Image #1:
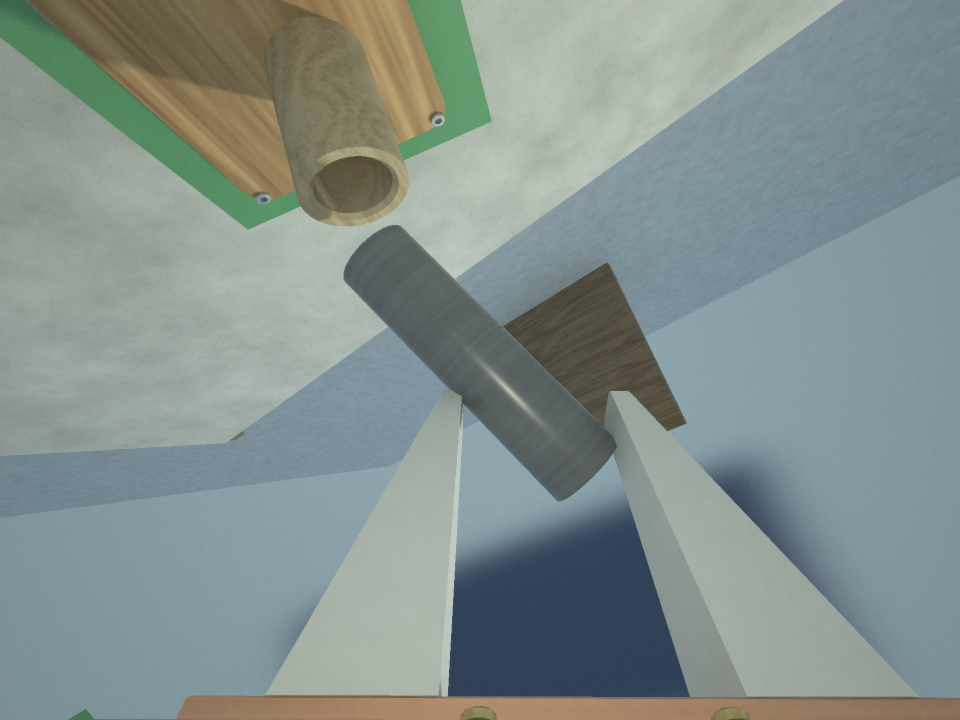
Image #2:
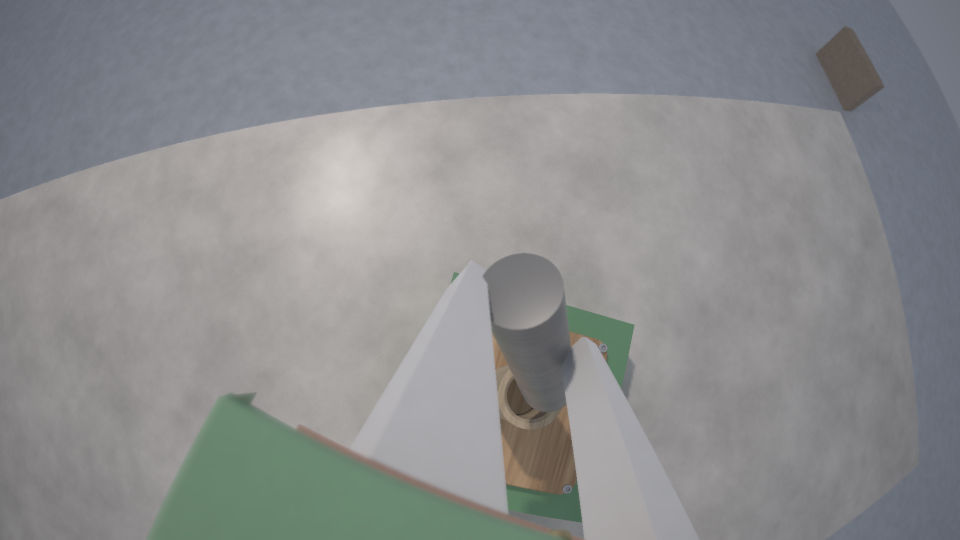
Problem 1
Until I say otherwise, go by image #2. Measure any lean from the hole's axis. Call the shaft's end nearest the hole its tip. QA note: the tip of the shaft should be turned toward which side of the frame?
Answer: Left
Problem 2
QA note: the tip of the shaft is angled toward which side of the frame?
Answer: Right
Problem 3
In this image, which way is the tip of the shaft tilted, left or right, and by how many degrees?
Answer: Right, 19 degrees
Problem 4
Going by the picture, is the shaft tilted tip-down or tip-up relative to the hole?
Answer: tip-down
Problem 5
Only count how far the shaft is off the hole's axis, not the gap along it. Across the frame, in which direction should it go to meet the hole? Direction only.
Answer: left
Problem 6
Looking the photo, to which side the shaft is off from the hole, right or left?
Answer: Right
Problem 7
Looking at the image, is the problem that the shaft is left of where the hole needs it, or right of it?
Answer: It's right of it.
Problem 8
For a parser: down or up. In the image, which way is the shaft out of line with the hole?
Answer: up
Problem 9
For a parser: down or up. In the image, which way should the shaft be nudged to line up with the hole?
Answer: down
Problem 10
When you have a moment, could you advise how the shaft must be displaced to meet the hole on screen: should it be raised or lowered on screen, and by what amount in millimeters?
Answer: Lowered, 5.2 mm
